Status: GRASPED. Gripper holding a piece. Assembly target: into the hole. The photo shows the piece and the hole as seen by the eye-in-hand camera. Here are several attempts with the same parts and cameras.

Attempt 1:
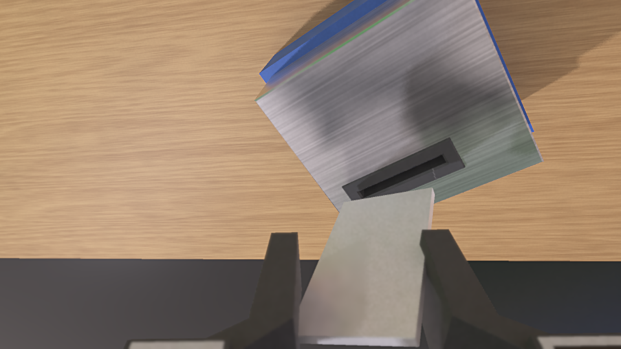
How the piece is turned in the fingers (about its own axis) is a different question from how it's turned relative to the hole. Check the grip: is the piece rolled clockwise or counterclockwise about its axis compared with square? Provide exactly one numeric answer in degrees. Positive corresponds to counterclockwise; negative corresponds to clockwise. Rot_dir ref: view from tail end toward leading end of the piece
22
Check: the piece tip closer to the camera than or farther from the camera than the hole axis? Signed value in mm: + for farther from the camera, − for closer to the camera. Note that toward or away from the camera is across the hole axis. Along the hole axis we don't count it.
2
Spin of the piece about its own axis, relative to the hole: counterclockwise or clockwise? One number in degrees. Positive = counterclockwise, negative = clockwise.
-10
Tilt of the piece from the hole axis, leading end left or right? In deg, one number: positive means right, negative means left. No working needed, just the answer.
10
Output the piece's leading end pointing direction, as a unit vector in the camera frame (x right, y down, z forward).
[0.32, -0.52, 0.79]

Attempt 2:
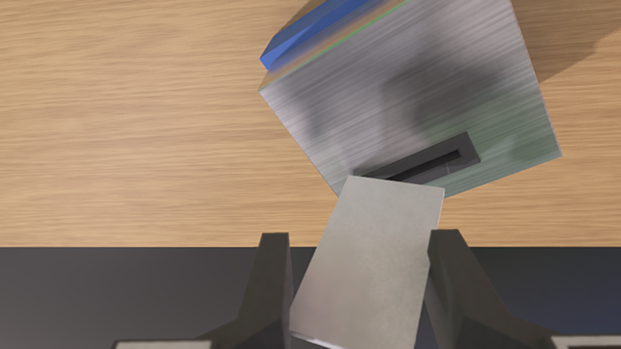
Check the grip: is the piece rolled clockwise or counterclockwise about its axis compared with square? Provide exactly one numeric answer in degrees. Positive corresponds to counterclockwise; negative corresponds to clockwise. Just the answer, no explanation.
9
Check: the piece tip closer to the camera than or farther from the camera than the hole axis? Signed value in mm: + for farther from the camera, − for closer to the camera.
0
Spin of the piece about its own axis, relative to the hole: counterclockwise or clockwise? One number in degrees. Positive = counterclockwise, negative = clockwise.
-25
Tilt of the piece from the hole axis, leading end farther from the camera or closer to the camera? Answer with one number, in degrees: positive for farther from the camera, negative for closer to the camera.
-6
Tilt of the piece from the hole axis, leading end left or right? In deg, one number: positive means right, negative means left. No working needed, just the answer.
16
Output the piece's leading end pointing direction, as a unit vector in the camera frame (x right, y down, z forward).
[0.36, -0.68, 0.64]

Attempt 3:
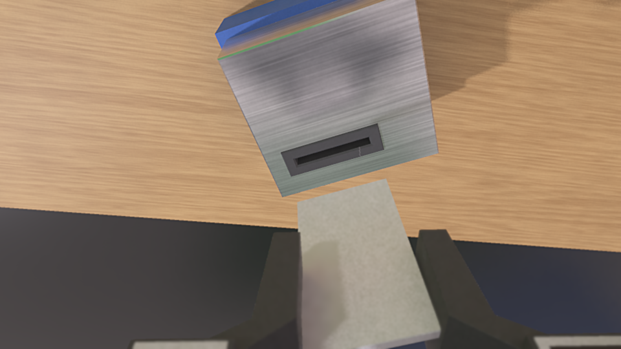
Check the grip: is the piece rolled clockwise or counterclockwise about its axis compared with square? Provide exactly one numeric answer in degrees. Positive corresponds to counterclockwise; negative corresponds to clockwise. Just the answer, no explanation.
15
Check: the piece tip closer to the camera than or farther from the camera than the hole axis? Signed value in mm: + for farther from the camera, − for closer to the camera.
-2
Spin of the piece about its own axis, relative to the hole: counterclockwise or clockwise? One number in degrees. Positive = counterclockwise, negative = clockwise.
-1
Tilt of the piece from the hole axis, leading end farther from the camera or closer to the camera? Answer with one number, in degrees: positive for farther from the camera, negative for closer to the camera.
-1
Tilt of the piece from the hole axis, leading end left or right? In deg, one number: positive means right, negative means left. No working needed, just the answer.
-1
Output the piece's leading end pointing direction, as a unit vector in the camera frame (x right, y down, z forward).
[-0.05, -0.58, 0.81]
